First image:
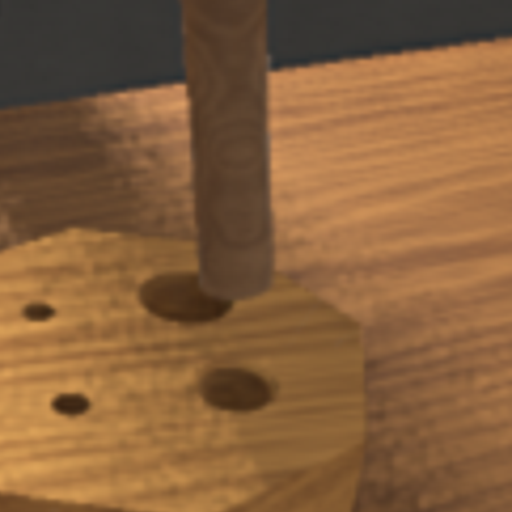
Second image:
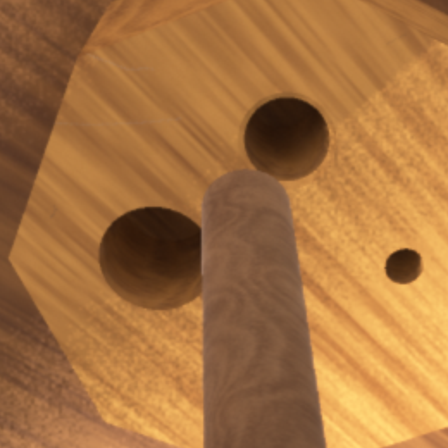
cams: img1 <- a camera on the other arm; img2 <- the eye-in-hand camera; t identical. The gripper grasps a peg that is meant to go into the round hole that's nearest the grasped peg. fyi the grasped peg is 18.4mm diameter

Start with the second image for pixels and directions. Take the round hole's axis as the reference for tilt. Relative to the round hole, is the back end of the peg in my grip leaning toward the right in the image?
Yes
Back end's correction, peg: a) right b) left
b
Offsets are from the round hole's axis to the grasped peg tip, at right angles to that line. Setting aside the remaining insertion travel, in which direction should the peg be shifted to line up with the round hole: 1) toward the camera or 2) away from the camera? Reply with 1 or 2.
1
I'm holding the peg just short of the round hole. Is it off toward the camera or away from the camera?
It's off away from the camera.
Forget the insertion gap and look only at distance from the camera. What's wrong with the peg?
Too far from the camera.
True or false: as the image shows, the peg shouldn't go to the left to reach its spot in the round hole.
True
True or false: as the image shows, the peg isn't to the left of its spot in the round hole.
False
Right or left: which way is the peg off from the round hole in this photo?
It's off to the left.
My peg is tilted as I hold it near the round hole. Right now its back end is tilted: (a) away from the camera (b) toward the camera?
a
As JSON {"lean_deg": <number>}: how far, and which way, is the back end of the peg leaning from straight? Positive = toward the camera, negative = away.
{"lean_deg": -8}
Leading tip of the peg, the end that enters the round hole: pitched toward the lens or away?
Toward the lens
